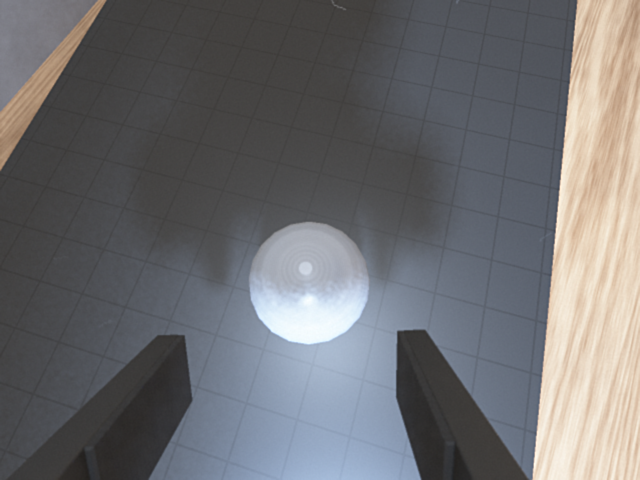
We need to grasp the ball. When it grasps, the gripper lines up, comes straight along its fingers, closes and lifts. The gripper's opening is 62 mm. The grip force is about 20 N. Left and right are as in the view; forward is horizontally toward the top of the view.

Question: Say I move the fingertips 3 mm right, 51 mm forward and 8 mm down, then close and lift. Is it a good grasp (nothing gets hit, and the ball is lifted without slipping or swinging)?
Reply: No.

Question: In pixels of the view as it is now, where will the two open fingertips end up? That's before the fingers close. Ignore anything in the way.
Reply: (221, 218) and (390, 213)

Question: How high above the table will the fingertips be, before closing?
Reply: 45 mm

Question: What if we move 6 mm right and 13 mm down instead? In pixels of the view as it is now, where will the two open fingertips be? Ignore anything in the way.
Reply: (220, 365) and (406, 362)

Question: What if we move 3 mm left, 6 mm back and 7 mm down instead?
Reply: (187, 385) and (384, 382)

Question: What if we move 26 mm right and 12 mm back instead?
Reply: (273, 411) and (490, 408)

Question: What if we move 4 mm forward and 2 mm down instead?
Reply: (193, 355) and (394, 351)

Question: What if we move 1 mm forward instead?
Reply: (189, 364) and (395, 360)

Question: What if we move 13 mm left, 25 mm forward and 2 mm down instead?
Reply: (160, 288) and (349, 283)

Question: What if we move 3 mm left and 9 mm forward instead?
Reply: (183, 335) and (384, 331)
